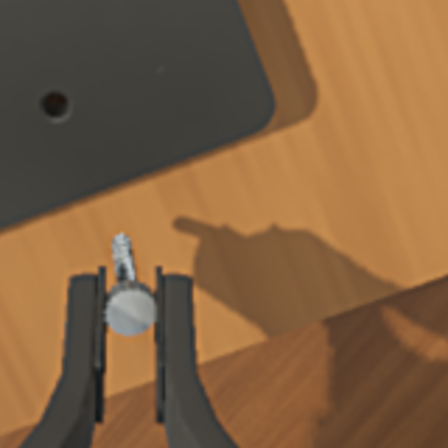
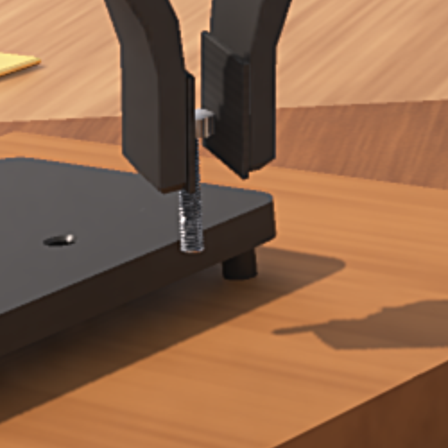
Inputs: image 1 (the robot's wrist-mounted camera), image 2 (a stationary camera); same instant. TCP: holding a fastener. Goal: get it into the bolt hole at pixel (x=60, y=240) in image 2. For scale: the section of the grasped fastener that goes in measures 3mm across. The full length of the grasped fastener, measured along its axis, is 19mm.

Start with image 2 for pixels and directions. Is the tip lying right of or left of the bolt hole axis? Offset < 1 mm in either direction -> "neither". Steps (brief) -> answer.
Tip at (192,249), bolt hole at (60,240)
Gap along the axis ≈ 1.6 mm
Pushed straight in, it lands at (193,261)
Its miss has a component of 129.8 px right
Scale that way ≈ 7.35 px/mm
Offset = 129.8 / 7.35 = 17.7 mm
Answer: Right
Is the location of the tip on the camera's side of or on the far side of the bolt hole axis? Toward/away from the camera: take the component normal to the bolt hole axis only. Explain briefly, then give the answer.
Image 2: tip at (192,249), bolt hole at (60,240)
Image 1: tip at (121,242), bolt hole at (55,107)
Let g be the gap along the axis, d the offset away from image 2's camera, and s the offset to the right in image 2
s ≈ 17.7 mm
In image 2 it looks -3.1 mm out along the axis: 0.96 g + 0.28 d - 0.01 s = -3.1
In image 1 it looks 19.1 mm out along the axis: 0.39 g - 0.88 d + 0.26 s = 19.1
Solving: g = 1.6 mm, d = -15.8 mm
Answer: Camera's side
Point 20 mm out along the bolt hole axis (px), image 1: (48,167)
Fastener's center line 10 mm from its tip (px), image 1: (126,278)
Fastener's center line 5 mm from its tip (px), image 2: (190,213)
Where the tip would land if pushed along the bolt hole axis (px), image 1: (121,237)
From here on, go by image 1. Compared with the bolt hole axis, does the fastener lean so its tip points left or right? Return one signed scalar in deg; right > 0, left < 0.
-4
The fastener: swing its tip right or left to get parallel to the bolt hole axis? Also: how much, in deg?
4° right
